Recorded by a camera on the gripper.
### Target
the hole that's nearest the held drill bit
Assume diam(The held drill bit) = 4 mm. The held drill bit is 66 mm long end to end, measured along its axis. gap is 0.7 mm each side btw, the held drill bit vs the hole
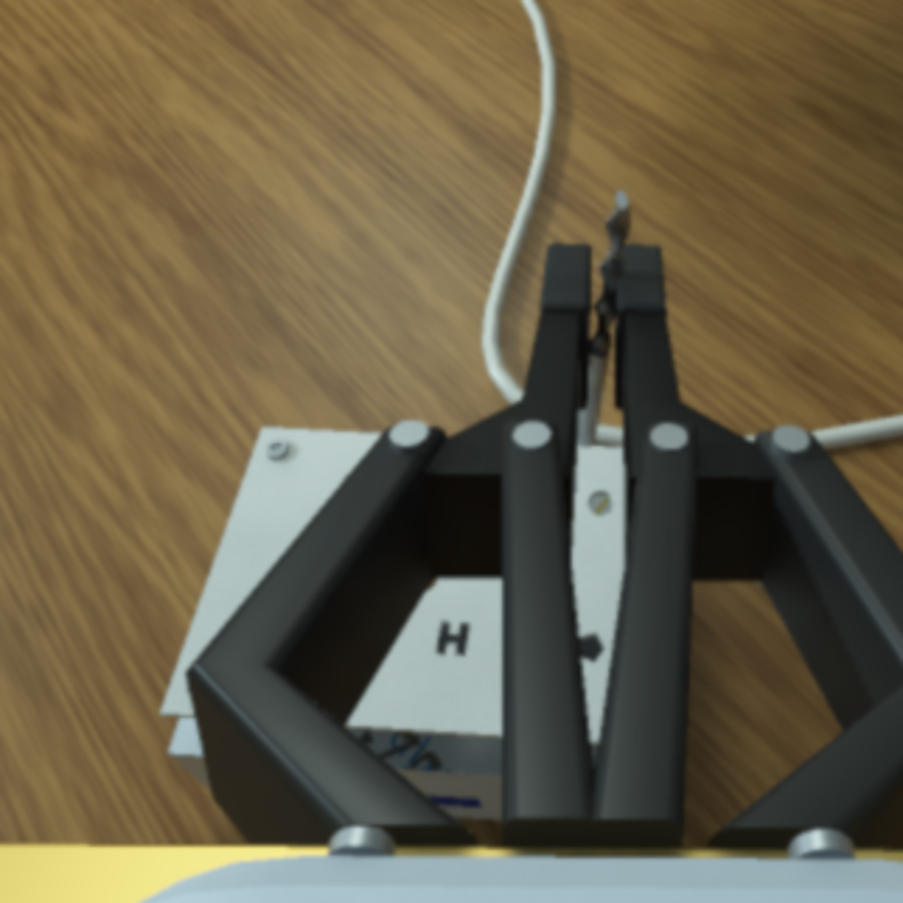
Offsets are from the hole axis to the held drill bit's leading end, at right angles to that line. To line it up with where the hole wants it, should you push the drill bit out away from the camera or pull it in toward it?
Push out
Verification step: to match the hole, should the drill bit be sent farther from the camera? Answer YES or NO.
YES
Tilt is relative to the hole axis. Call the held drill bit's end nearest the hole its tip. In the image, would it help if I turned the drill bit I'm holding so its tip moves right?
Yes
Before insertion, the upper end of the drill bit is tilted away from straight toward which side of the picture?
Right
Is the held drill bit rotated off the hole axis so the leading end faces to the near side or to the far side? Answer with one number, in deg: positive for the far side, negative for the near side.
-2.9
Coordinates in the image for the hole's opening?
x=601, y=503
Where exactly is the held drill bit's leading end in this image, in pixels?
x=585, y=439
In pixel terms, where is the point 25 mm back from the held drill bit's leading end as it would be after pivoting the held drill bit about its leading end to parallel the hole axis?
x=583, y=368
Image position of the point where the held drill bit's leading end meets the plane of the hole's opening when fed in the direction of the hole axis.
x=587, y=512
